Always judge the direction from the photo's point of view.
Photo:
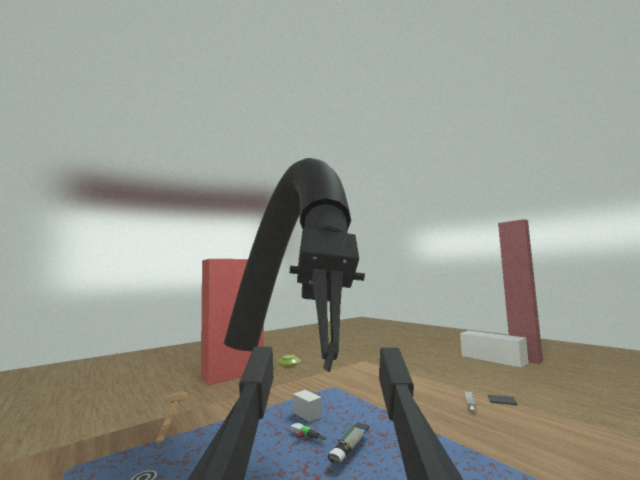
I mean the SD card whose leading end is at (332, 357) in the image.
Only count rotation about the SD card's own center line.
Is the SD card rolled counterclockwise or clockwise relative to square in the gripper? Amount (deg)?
11 degrees clockwise
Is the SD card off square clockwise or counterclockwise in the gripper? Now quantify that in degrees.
11 degrees clockwise
